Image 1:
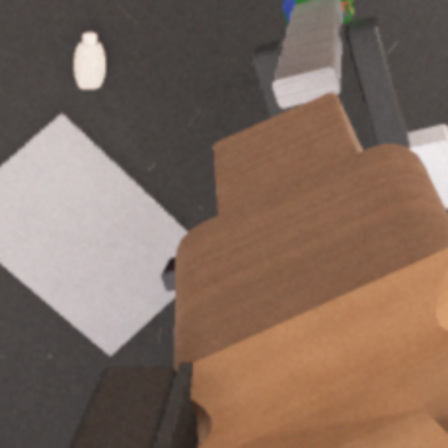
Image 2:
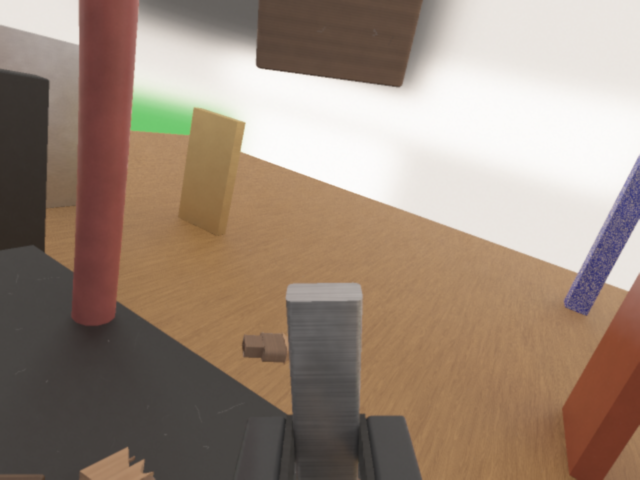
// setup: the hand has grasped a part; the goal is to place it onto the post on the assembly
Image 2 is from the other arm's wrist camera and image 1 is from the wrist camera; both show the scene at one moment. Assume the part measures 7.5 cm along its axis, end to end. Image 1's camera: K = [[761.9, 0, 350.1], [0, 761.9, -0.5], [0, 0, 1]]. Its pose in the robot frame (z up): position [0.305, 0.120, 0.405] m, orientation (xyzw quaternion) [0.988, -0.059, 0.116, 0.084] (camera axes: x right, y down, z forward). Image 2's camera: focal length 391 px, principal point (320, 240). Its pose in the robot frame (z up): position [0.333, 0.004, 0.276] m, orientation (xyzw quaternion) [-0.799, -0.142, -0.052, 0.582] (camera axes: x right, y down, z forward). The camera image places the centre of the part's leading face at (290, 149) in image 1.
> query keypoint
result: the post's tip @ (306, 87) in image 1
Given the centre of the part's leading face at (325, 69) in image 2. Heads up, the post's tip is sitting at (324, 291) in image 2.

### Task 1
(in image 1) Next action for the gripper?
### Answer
Tilt the part's tail end 13° to the left and 6° toward the viewer, pivoting on its leading end. Turn it 7° clockwise, as seen from its tail end. Move the part 1.1 mm to the right and 4.5 mm away from the viewer. Then slide it straight on.

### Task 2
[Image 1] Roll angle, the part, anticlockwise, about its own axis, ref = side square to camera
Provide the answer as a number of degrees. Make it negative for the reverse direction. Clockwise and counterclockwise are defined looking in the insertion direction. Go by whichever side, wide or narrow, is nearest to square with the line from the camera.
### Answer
12
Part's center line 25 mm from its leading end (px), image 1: (312, 249)
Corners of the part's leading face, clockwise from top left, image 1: (211, 143), (334, 89), (365, 155), (248, 207)
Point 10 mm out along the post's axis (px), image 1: (303, 106)
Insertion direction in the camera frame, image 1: [0.00, -0.27, 0.96]
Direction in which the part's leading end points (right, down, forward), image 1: [-0.20, -0.39, 0.90]
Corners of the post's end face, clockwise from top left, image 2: (288, 283), (359, 282), (363, 300), (285, 301)
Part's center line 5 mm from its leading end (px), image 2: (330, 35)
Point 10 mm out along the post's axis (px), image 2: (323, 243)
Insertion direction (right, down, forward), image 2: [0.02, 0.93, 0.37]
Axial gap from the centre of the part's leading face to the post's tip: 38.8 mm
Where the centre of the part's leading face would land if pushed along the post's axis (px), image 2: (328, 280)
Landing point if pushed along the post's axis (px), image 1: (304, 68)

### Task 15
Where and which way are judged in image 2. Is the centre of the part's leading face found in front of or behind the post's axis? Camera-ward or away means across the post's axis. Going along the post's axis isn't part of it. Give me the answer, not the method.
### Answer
Behind

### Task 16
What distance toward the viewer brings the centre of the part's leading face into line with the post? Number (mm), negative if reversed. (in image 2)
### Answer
4.6
